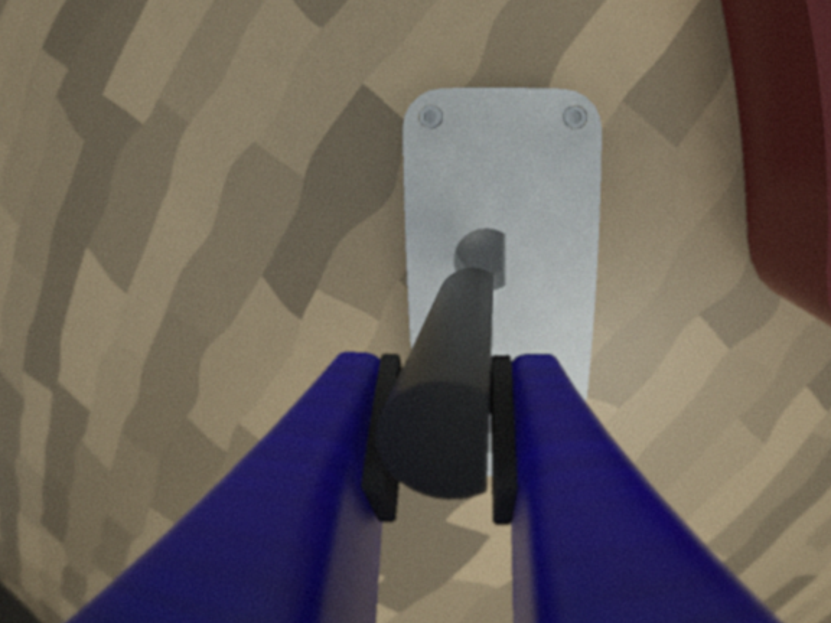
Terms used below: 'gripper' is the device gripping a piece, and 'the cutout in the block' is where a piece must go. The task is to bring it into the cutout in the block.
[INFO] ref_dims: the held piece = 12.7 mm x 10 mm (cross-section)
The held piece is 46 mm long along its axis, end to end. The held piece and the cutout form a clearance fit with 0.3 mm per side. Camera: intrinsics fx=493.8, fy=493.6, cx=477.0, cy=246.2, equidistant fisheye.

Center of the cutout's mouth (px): (486, 260)
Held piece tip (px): (472, 302)
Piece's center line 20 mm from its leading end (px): (465, 342)
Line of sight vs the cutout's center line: 15 degrees
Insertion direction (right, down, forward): [0.00, -0.22, 0.97]
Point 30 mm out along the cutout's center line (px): (489, 312)
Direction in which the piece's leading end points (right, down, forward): [0.04, -0.16, 0.99]

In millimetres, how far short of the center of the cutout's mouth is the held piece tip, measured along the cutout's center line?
Hard to tell from nearly end-on: probably 7 to 18 mm. A side view would settle it.
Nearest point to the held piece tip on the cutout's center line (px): (487, 280)
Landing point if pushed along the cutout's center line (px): (473, 279)

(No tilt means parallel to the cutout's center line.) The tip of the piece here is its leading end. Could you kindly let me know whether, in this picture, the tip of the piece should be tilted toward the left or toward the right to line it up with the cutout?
The tip should be tilted toward the left.

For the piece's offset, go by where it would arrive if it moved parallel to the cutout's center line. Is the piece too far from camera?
Yes

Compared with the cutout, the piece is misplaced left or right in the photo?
Left

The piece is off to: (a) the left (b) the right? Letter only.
a

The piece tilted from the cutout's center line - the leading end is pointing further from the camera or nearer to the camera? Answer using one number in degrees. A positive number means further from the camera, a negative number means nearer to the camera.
4

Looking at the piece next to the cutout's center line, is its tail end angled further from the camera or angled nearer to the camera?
Nearer
